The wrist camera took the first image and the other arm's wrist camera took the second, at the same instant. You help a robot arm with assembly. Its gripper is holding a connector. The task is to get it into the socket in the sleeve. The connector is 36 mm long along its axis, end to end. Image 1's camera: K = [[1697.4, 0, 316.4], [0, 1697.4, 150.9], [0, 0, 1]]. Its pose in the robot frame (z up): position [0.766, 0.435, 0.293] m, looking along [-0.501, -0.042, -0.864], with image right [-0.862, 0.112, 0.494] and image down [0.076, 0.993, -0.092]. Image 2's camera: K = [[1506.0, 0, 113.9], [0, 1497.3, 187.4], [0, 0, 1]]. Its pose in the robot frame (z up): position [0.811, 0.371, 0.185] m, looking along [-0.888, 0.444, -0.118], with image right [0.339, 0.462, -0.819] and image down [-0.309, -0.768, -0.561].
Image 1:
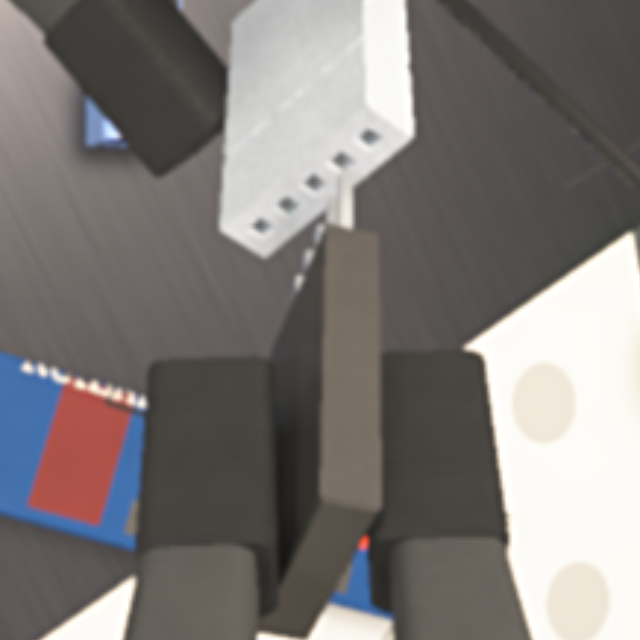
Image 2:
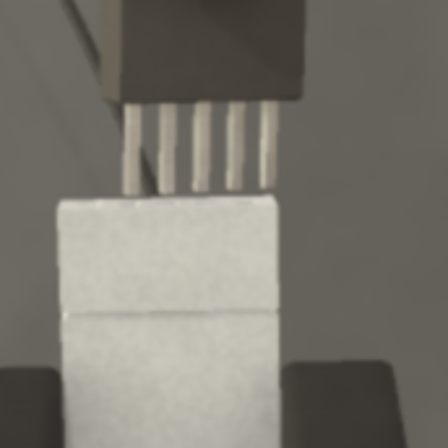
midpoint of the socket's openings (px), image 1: (314, 184)
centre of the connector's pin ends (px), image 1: (322, 228)
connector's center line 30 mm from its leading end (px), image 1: (315, 510)
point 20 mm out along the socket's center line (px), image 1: (314, 355)
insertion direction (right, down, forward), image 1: [0.00, -0.65, 0.76]
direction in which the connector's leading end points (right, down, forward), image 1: [0.02, -0.68, 0.73]
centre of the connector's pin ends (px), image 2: (200, 190)
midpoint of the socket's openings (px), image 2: (166, 202)
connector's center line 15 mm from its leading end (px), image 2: (204, 27)
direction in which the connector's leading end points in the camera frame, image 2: [-0.01, 0.99, 0.14]
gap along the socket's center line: 0.5 mm
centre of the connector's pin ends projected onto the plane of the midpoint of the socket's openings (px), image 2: (200, 195)
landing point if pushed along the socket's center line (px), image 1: (322, 225)

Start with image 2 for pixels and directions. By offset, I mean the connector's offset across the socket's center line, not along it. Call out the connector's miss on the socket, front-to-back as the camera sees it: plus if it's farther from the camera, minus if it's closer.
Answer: +3.8 mm

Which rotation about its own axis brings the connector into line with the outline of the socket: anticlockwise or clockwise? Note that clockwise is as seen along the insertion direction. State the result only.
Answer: clockwise

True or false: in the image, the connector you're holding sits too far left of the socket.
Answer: False

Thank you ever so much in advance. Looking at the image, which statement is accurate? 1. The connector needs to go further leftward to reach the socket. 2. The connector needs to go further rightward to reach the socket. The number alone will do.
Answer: 1

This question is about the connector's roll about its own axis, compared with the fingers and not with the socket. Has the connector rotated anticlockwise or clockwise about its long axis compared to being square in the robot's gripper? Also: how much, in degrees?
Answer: clockwise, 18°

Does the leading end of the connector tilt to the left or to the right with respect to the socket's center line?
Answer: left
